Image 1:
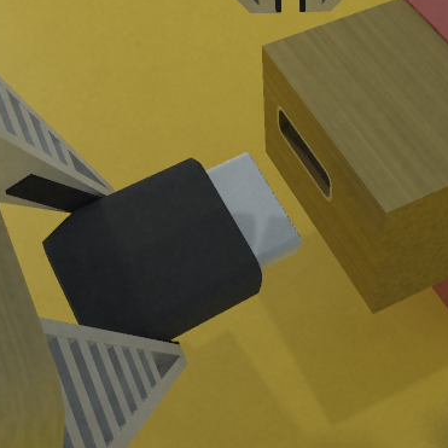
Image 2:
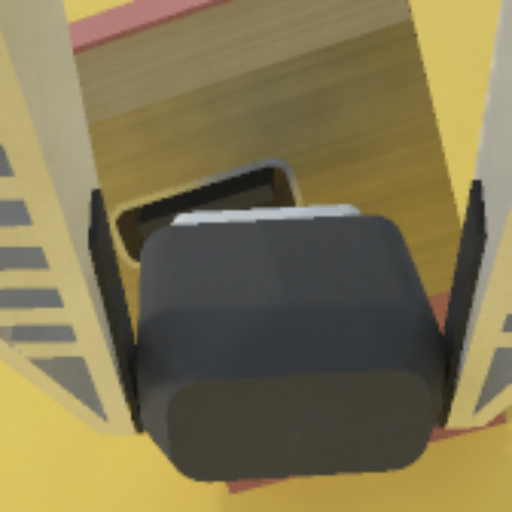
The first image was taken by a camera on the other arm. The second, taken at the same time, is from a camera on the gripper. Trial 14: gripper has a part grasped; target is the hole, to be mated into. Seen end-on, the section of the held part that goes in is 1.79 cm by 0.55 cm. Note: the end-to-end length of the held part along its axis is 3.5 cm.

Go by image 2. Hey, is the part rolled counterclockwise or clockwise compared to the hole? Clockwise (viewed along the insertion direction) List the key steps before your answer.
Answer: Across its tip, its midline runs from [172, 240] to [360, 230]
Matched to the hole, that would run from [178, 265] to [357, 205]
So it's rolled about 16° clockwise
Final answer: Clockwise

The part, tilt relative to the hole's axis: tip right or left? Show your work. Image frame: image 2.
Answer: Tip at [266, 235]
30 mm back along its center line: [293, 393]
If it were straight, that would be at [265, 400]
The difference has a component of 28.0 px right
At about 13.22 px/mm, that's 28.0 / 13.22 = 2.1 mm
Its back end leans asin(2.1 / 30) = 4° that way, so its tip points left
Final answer: Left
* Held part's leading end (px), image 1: [272, 200]
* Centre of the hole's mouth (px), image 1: [303, 152]
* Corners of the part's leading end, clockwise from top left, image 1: [247, 148], [303, 240], [298, 253], [244, 163]
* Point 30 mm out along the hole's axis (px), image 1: [137, 218]
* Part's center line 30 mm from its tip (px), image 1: [100, 285]
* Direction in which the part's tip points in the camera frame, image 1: [0.85, -0.38, 0.35]
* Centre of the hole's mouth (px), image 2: [205, 215]
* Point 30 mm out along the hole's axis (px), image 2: [189, 361]
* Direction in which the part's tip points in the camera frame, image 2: [-0.07, -0.61, 0.79]
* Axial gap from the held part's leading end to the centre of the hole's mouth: 9.2 mm
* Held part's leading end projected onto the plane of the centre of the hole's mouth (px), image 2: [267, 198]
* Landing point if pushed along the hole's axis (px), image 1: [322, 179]
